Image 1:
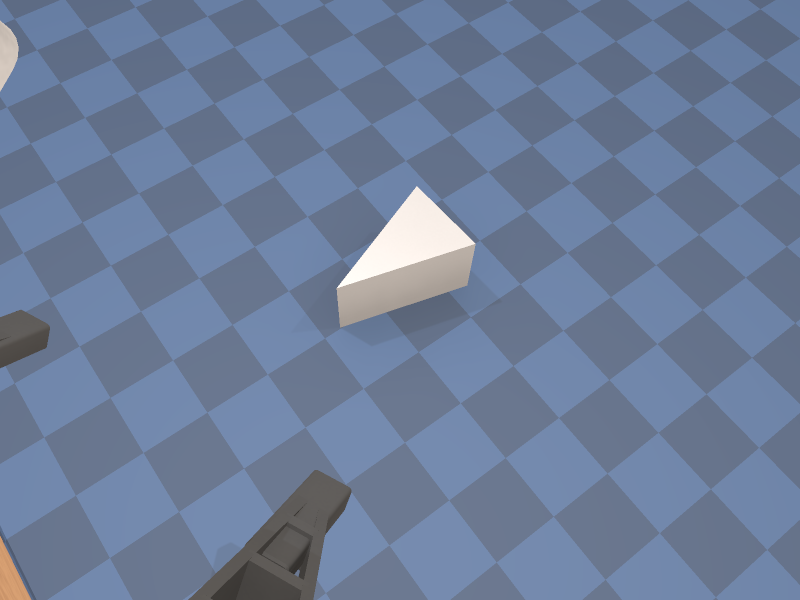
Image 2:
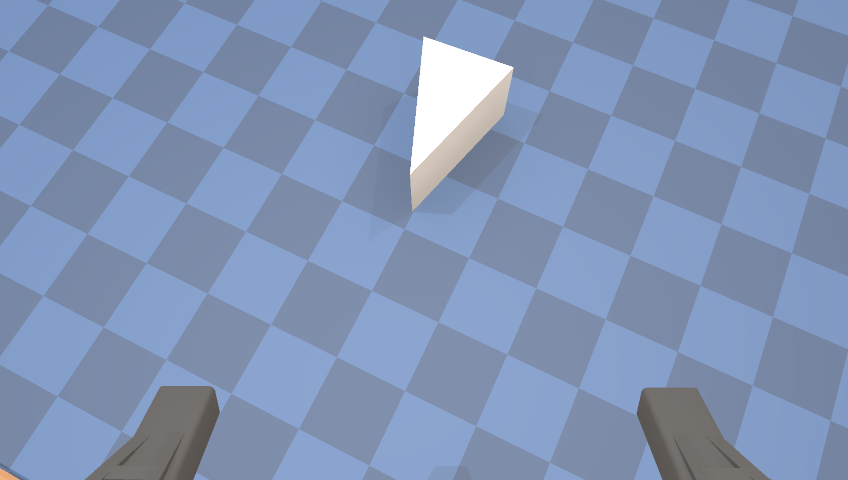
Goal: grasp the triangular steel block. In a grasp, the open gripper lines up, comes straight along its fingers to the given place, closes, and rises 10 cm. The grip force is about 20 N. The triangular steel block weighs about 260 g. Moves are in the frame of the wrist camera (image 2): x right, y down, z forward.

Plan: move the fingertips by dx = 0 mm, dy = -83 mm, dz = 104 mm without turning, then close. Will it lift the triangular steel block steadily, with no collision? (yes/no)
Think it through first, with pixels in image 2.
Open fingertips: (316, 90) and (538, 90)
Their height above the table: 40 mm
Way in: clear.
Between the pads: nothing. They close 6 mm to the side of it.
Answer: no

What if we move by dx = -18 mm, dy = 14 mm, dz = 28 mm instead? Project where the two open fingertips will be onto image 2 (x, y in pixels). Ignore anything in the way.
(180, 427) and (518, 428)

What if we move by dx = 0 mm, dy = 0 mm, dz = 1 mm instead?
(219, 401) and (637, 402)

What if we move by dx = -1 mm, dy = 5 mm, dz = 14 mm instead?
(233, 404) and (608, 405)

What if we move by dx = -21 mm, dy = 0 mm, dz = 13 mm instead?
(136, 383) and (514, 384)

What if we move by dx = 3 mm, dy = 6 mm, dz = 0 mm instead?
(233, 433) and (653, 434)

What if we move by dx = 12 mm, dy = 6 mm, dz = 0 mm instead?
(282, 429) and (702, 431)
